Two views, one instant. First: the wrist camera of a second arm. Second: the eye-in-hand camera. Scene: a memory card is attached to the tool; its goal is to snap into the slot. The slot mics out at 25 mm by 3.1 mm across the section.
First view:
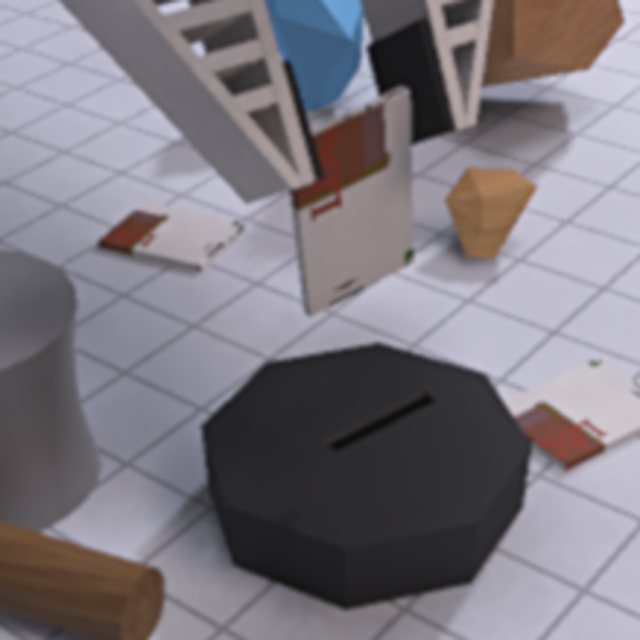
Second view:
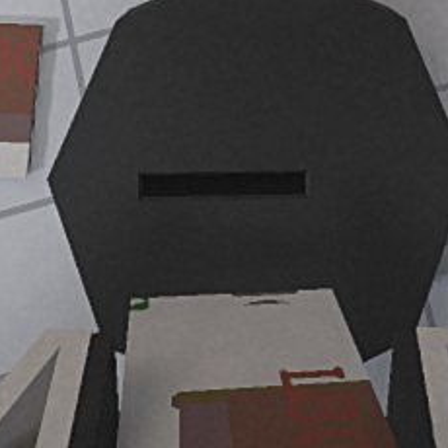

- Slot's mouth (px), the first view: [381, 420]
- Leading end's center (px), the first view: [360, 288]
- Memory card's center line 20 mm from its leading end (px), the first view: [352, 184]
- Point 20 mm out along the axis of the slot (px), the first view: [383, 332]
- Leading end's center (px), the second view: [232, 302]
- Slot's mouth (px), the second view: [224, 185]
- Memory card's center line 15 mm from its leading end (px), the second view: [243, 368]
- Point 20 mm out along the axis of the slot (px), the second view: [220, 235]
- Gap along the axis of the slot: 27.6 mm
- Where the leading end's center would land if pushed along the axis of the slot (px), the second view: [235, 220]
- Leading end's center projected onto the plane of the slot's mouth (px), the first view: [359, 412]
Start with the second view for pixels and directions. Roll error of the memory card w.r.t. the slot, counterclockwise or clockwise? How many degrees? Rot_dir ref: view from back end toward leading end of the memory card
1° clockwise
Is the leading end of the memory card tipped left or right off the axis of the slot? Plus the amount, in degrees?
5° left
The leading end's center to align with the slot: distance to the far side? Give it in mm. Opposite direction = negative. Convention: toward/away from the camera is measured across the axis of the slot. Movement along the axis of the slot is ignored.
-4.8
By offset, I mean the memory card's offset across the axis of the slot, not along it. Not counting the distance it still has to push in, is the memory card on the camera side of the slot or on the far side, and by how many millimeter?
On the far side, 4.8 mm.
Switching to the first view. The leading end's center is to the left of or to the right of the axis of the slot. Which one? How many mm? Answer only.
4.4 mm left
